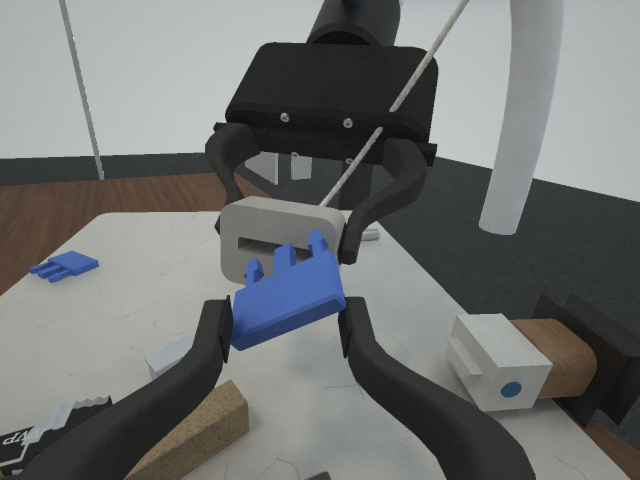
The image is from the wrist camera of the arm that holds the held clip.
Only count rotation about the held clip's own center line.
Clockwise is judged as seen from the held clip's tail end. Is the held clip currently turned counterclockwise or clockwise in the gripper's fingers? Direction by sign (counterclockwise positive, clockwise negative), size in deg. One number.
30.5
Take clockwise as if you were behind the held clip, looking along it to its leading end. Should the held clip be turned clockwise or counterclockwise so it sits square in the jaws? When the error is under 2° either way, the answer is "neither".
clockwise
